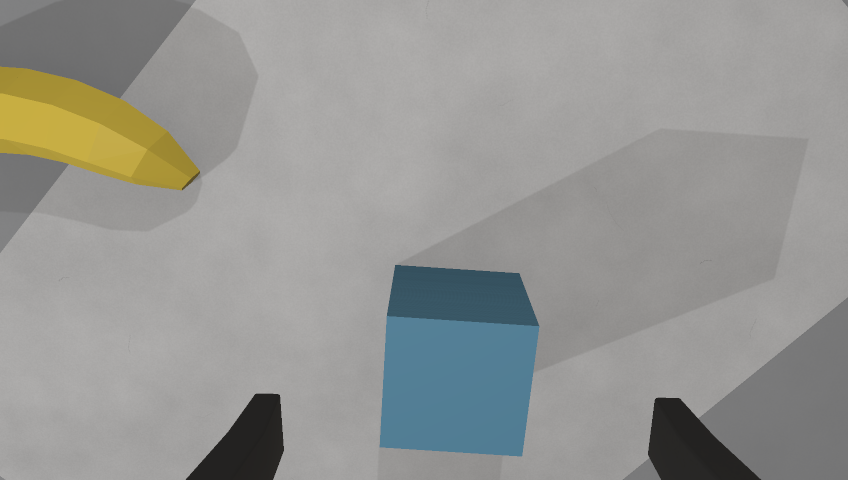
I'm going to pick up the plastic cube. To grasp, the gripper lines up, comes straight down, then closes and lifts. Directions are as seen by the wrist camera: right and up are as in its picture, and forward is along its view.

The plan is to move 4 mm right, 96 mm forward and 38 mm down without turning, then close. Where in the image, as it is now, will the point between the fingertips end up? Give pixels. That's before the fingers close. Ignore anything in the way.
[460, 449]

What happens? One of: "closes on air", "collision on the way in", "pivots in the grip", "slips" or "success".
closes on air

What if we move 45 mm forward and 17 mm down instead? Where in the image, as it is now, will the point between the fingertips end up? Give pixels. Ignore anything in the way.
[457, 435]

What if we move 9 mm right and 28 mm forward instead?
[490, 399]
